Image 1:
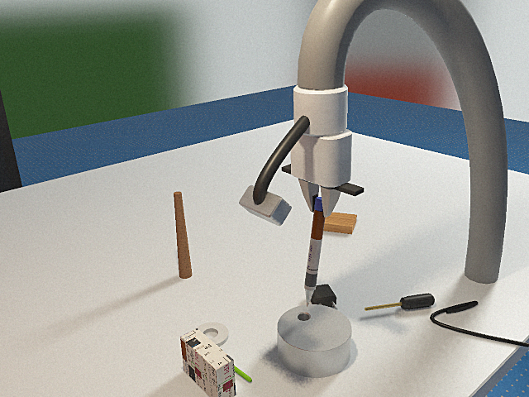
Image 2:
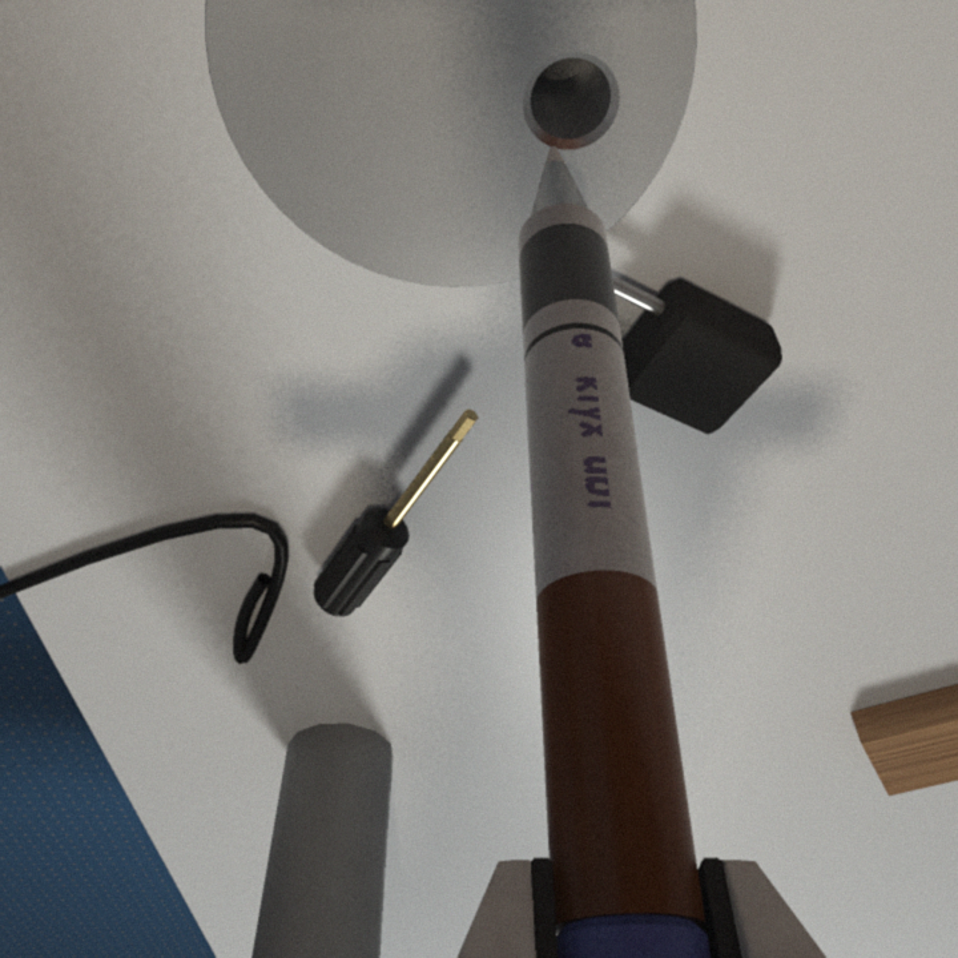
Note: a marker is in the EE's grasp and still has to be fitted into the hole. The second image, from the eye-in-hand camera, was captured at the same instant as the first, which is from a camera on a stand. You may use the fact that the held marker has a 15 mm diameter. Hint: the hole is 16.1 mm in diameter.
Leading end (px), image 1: [307, 306]
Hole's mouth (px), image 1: [303, 316]
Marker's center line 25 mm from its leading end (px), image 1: [309, 289]
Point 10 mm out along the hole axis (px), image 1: [303, 309]
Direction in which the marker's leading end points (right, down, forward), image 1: [-0.10, 0.96, 0.27]
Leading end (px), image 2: [553, 149]
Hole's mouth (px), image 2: [571, 102]
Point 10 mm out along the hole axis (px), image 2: [575, 122]
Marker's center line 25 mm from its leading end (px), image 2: [561, 235]
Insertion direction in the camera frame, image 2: [0.00, -0.69, 0.72]
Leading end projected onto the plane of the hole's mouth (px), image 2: [548, 115]
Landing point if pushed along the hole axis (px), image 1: [307, 316]
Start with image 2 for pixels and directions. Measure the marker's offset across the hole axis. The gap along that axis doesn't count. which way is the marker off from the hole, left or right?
left
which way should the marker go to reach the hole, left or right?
right
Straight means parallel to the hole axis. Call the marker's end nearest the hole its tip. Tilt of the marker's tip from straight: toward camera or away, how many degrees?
Toward, 9°
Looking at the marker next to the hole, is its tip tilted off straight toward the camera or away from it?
Its tip is tilted off toward the camera.
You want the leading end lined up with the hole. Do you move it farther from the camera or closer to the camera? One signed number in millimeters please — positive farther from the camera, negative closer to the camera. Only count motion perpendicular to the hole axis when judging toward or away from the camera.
-1.4
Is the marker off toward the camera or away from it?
away
